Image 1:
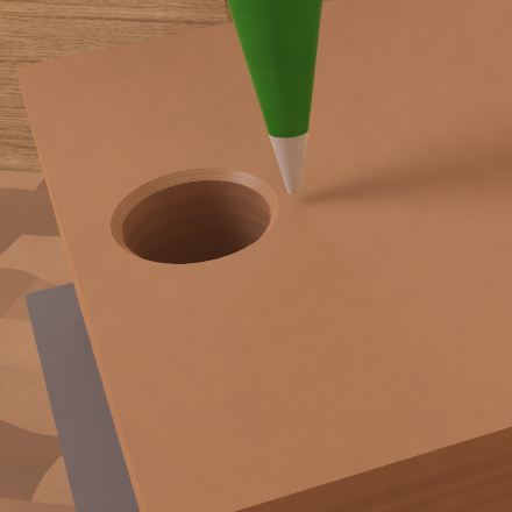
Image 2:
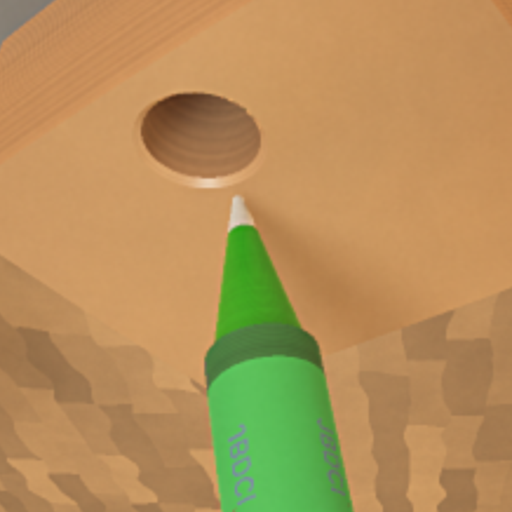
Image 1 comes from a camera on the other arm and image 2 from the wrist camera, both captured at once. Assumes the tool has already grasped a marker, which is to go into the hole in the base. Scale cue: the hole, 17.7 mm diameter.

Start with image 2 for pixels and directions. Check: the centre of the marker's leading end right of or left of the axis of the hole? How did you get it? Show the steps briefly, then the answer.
Leading end at (237, 199), hole at (199, 142)
Gap along the axis ≈ 1.3 mm
Pushed straight in, it lands at (238, 193)
Its miss has a component of 46.1 px right
Scale that way ≈ 6.7 px/mm
Offset = 46.1 / 6.7 = 6.9 mm
Answer: Right
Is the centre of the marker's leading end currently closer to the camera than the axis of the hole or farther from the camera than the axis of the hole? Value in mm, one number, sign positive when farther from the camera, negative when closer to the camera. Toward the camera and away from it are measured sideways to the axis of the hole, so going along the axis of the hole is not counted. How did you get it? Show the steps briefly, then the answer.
Image 2: leading end at (237, 199), hole at (199, 142)
Image 1: leading end at (294, 191), hole at (195, 213)
Let g be the gap along the axis, d the offset away from image 2's camera, and s the offset to the right in image 2
s ≈ 6.9 mm
In image 2 it looks 7.5 mm out along the axis: 0.72 g + 0.69 d - 0.02 s = 7.5
In image 1 it looks 0.6 mm out along the axis: 0.84 g - 0.35 d + 0.42 s = 0.6
Solving: g = 1.3 mm, d = 9.7 mm
Answer: 9.7
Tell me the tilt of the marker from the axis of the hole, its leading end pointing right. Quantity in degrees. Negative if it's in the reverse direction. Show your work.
Leading end at (237, 199)
30 mm back along its center line: (262, 359)
If it were straight, that would be at (217, 369)
The difference has a component of 42.6 px right
At about 7.53 px/mm, that's 42.6 / 7.53 = 5.7 mm
Its back end leans asin(5.7 / 30) = 11° that way, so its leading end points left
Answer: -11
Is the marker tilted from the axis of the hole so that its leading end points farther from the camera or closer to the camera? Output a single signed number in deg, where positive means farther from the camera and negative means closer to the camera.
6
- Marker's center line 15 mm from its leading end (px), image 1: (282, 67)
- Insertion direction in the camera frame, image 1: [0.05, 0.77, 0.64]
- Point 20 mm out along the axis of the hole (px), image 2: (180, 251)
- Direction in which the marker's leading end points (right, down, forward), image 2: [-0.19, -0.75, 0.64]
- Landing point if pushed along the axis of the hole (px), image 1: (295, 201)
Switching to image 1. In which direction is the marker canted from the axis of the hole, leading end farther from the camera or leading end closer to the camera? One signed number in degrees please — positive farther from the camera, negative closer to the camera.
-12
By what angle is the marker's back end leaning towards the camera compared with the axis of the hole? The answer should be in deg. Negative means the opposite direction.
-12
